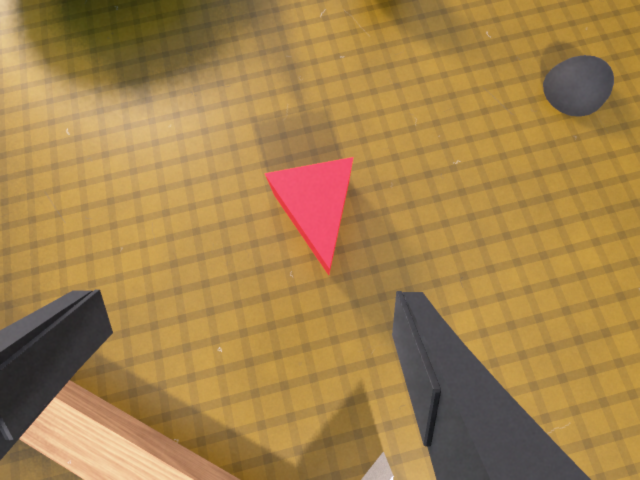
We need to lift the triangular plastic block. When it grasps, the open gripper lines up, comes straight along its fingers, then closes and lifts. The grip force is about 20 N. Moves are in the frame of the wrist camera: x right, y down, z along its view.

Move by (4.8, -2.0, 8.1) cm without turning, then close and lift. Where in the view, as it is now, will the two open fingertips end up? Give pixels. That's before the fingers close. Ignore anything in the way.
(288, 243) and (447, 243)

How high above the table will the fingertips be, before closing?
2.0 cm

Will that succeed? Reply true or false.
true

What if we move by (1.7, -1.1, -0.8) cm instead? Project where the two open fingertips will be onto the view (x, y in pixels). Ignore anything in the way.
(149, 280) and (461, 281)

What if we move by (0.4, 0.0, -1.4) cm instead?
(88, 323) and (423, 325)

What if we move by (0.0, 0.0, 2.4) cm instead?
(149, 297) and (379, 298)

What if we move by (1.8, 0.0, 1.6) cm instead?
(185, 301) and (433, 303)

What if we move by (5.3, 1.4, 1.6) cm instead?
(285, 341) and (534, 343)

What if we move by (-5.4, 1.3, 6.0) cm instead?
(77, 310) and (255, 312)
